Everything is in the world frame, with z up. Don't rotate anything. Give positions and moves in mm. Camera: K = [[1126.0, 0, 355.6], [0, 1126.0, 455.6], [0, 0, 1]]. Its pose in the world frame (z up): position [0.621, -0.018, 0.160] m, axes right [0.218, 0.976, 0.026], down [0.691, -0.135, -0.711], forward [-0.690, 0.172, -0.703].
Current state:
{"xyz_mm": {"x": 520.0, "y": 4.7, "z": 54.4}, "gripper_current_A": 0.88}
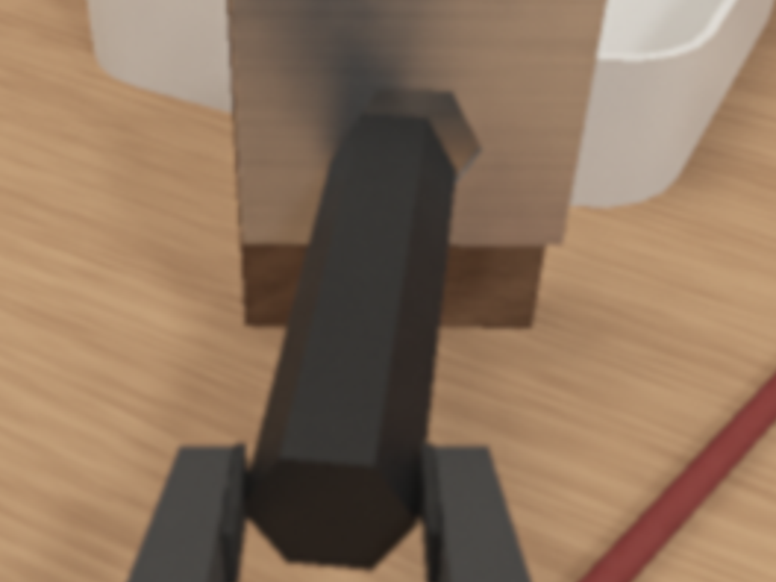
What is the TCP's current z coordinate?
54.4 mm
